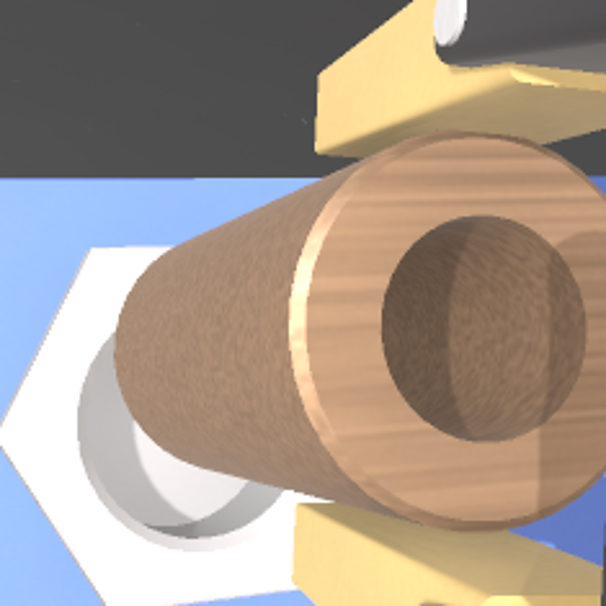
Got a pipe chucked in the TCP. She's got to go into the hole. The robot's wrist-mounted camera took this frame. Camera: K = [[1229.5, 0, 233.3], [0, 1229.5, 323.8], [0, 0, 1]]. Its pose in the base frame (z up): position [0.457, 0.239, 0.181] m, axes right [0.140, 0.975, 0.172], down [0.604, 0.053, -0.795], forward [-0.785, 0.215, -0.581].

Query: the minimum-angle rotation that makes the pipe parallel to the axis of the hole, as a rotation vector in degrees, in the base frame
[-2, 0, 3]

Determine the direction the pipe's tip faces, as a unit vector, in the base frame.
[-0.76, -0.07, -0.64]

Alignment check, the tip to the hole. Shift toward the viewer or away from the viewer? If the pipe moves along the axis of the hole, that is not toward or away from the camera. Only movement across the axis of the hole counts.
Away

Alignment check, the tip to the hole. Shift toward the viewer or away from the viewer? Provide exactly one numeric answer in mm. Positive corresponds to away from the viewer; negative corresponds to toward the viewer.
2.7

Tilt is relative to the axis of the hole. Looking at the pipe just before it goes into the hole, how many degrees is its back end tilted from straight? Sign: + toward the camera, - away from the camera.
+3°
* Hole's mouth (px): [203, 422]
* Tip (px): [231, 351]
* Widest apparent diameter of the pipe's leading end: 239 px
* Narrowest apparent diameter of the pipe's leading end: 228 px
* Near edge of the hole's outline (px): [89, 422]
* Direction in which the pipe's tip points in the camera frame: [-0.28, 0.05, 0.96]
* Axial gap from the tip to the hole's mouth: 21.2 mm
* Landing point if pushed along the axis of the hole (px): [188, 355]
